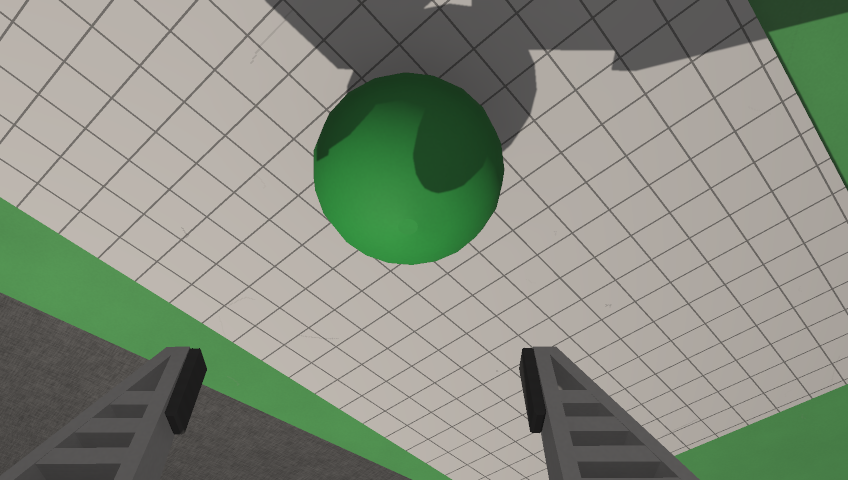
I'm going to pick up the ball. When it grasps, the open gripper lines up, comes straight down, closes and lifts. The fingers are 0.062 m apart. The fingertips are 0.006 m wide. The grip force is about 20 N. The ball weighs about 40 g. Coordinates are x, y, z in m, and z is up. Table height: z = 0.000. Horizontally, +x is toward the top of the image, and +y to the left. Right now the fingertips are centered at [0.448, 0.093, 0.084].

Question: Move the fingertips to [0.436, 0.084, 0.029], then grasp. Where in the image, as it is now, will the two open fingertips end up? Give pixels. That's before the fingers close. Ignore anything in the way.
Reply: [300, 235] and [521, 235]

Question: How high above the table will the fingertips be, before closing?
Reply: 0.029 m

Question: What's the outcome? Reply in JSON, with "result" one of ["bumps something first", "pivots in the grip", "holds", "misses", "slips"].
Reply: {"result": "slips"}
